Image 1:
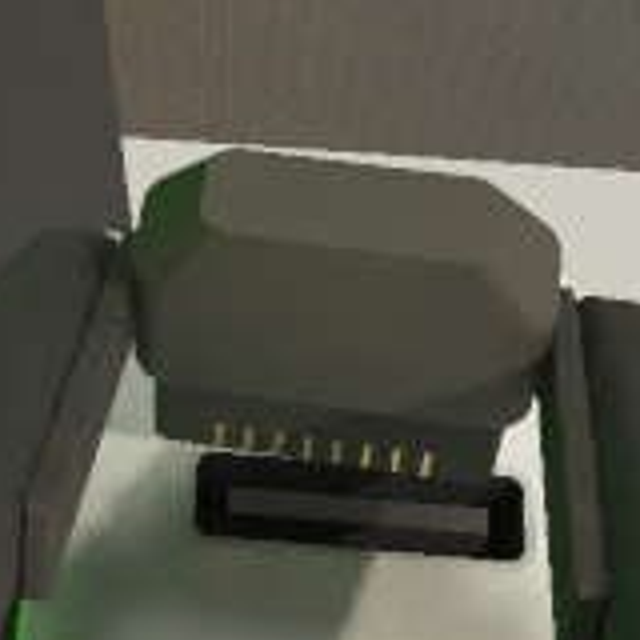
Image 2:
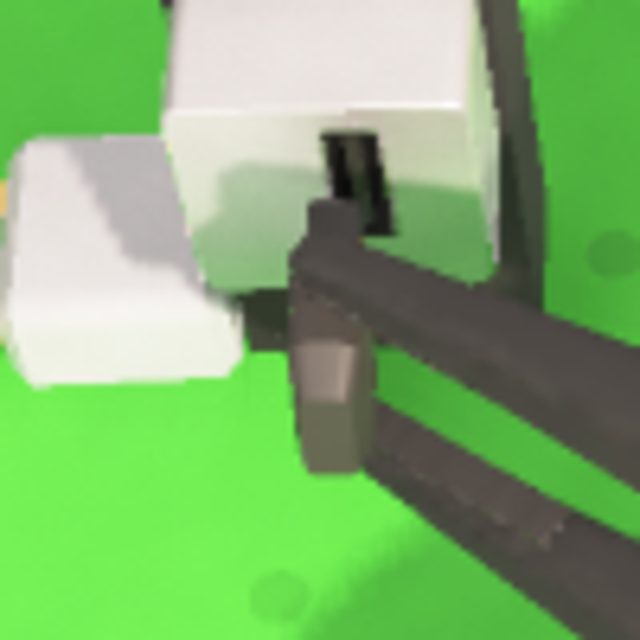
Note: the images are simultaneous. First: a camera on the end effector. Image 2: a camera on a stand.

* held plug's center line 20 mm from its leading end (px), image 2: x=332, y=373
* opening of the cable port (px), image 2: x=358, y=184
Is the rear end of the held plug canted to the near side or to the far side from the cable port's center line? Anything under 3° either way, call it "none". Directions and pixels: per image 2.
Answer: none
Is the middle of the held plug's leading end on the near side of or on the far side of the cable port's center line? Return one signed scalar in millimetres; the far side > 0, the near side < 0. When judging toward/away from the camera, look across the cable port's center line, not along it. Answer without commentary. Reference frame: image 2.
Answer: +3.7
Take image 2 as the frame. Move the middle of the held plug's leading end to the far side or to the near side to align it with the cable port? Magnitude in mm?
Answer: near side, 3.7 mm
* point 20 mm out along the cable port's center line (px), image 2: x=351, y=304
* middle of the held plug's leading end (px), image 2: x=339, y=252
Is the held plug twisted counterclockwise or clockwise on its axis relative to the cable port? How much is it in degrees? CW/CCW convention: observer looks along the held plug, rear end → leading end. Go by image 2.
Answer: clockwise, 4°
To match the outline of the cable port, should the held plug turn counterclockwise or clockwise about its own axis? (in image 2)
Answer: counterclockwise
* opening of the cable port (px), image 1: x=358, y=506
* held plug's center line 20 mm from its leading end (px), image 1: x=341, y=287
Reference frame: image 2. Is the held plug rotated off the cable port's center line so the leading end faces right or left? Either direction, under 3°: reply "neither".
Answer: neither
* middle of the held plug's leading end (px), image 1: x=325, y=421
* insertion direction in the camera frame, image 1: [0.05, 0.60, 0.80]
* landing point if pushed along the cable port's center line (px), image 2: x=343, y=198
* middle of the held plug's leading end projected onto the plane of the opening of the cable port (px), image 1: x=318, y=474
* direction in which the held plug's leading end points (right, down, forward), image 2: [-0.01, -0.79, 0.61]
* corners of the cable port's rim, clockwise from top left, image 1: x=198, y=450, x=523, y=477, x=525, y=564, x=190, y=534
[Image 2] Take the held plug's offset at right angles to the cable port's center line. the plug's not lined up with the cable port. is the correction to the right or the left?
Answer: to the right
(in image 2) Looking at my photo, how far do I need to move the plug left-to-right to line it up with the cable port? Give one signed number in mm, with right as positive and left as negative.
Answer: +2.1 mm
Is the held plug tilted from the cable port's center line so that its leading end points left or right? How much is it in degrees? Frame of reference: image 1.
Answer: 0°
